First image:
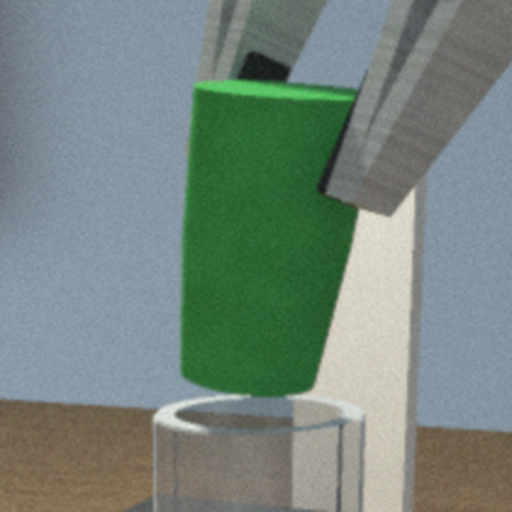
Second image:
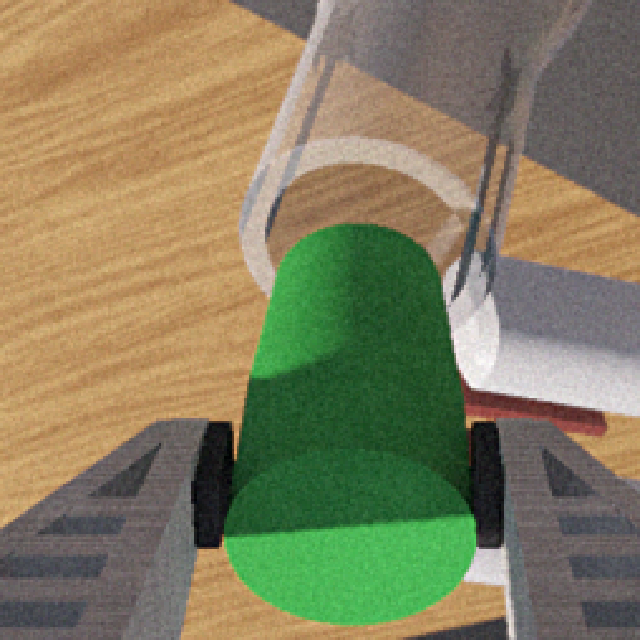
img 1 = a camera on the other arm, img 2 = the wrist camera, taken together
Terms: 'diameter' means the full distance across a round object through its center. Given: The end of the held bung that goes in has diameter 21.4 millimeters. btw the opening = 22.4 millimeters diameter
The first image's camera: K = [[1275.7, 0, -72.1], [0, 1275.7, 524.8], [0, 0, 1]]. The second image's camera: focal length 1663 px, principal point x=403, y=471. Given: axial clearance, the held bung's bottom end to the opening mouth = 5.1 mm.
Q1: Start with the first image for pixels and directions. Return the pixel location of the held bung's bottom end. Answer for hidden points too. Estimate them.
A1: x=247, y=376
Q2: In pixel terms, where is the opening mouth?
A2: x=257, y=412
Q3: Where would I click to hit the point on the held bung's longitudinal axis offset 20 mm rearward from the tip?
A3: x=267, y=226
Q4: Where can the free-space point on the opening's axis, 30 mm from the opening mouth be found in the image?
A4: x=259, y=185
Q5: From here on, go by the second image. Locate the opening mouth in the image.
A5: x=366, y=250
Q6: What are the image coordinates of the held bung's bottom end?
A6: x=358, y=292
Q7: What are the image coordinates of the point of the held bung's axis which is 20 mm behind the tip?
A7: x=354, y=418
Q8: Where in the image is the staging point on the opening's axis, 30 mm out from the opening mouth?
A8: x=308, y=443
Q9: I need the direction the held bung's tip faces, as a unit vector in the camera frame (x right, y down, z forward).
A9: [0.00, -0.68, 0.73]
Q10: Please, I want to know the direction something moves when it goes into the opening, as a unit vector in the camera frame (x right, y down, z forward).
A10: [0.17, -0.70, 0.69]
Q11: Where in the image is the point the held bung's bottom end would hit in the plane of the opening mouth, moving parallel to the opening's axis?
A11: x=367, y=263
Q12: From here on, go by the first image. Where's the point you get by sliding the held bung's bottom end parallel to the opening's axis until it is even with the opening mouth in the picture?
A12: x=246, y=414
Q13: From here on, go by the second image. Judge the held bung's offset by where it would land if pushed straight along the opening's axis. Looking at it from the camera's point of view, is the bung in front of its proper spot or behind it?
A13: behind
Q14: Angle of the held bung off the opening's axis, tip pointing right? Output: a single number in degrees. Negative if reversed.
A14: -9
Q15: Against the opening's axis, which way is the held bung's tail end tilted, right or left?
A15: Right
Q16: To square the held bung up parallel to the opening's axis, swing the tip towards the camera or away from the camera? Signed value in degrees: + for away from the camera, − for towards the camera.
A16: -4
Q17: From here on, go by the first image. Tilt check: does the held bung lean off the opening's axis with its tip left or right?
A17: Left
